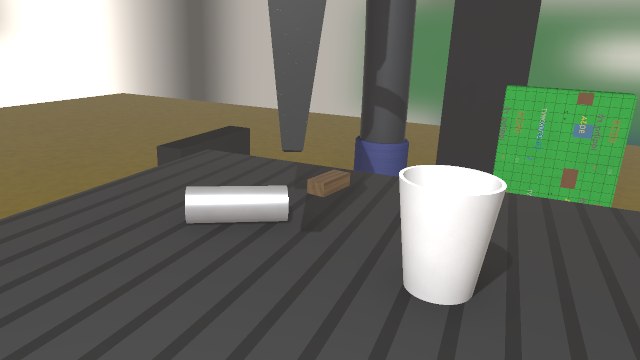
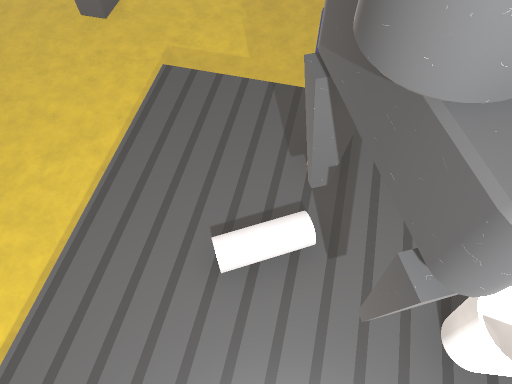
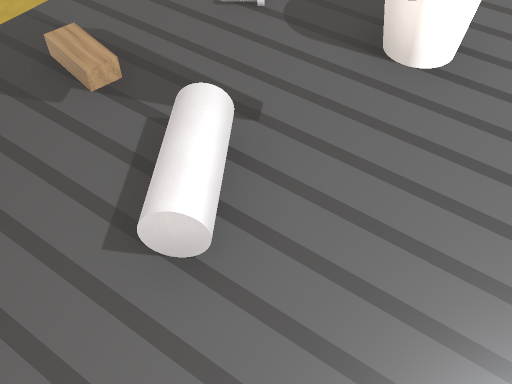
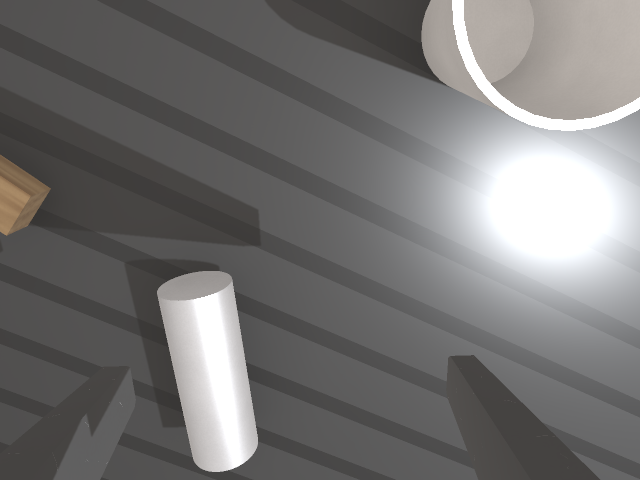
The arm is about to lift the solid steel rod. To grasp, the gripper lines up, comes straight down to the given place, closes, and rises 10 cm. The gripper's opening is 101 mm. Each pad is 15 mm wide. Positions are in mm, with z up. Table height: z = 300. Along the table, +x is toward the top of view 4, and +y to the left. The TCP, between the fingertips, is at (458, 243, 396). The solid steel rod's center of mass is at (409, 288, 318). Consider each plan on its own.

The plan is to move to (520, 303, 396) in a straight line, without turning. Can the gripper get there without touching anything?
Yes.

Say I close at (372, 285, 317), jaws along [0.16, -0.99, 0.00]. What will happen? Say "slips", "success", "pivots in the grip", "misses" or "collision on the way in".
pivots in the grip

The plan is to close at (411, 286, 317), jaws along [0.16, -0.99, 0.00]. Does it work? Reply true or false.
true
